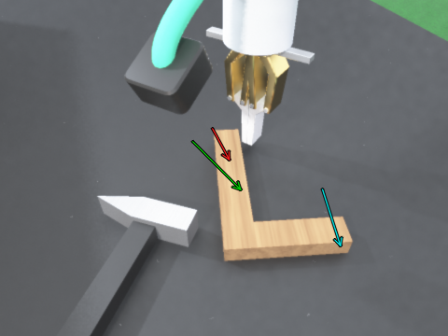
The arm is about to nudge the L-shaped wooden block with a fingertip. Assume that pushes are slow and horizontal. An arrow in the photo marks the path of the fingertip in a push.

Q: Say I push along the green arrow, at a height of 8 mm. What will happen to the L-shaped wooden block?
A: It slides, and turns clockwise by about 20° (seen from above).
